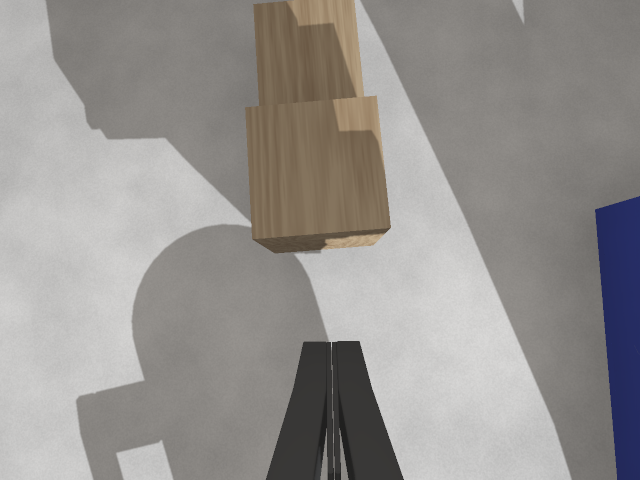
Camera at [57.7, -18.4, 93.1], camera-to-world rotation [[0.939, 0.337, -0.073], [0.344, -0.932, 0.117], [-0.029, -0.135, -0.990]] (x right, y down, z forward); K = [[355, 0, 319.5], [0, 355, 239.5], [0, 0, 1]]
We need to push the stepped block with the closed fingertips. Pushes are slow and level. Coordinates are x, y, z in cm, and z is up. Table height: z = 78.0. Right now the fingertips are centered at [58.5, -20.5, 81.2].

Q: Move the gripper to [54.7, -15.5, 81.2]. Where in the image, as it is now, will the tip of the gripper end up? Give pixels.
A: [277, 178]

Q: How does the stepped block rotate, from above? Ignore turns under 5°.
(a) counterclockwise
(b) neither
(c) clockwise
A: c

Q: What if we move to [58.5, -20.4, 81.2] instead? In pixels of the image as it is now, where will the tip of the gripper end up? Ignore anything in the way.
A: [332, 355]

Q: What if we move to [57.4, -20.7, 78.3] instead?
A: [305, 338]
